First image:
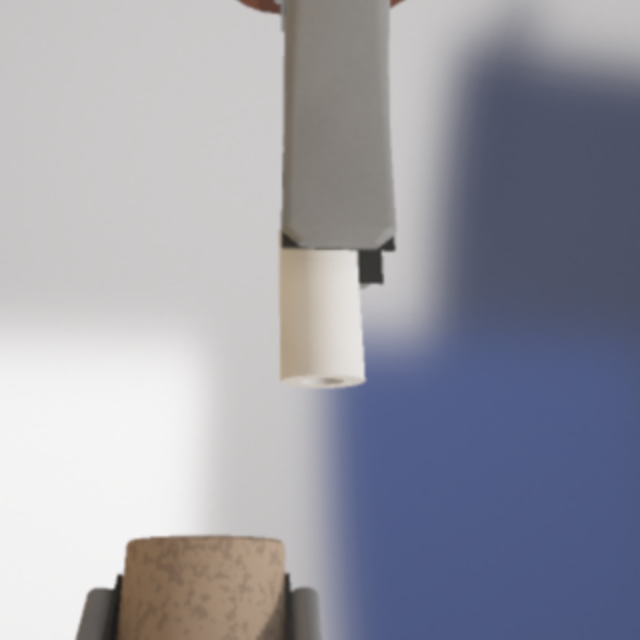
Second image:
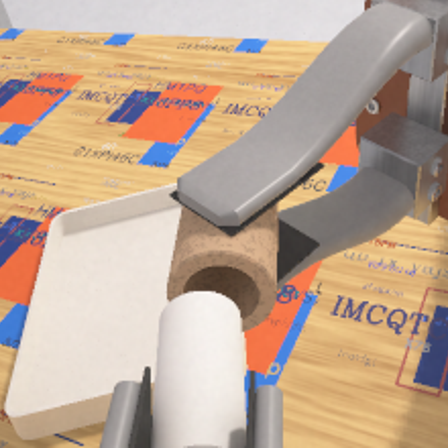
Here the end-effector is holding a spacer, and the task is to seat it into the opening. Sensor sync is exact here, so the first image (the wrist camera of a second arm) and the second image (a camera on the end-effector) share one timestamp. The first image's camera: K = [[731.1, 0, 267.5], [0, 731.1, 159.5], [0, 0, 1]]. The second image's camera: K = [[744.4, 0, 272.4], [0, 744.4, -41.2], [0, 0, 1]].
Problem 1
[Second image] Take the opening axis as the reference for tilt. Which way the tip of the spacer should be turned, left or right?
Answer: It should be turned to the right.
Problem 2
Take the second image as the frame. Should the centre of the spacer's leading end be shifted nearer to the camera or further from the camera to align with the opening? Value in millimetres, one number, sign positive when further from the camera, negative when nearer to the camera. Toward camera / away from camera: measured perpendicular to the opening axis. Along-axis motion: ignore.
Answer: 15.1
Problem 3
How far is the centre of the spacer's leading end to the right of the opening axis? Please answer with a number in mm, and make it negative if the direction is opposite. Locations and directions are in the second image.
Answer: -2.8
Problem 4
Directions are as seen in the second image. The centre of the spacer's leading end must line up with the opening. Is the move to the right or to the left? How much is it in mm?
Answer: right, 2.8 mm
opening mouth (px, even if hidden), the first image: (205, 541)
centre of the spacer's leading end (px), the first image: (322, 381)
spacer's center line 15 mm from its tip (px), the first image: (318, 277)
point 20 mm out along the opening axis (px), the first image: (212, 378)
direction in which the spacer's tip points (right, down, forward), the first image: [0.01, 0.90, -0.43]
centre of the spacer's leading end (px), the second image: (200, 322)
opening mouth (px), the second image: (221, 295)
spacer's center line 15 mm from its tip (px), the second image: (199, 420)
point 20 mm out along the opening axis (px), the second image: (210, 399)
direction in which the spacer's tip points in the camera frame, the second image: [-0.08, -0.37, 0.92]
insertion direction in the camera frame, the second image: [0.02, -0.36, 0.93]
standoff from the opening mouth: 20.0 mm
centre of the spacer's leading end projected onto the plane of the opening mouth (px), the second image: (212, 225)
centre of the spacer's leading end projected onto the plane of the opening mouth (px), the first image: (328, 542)
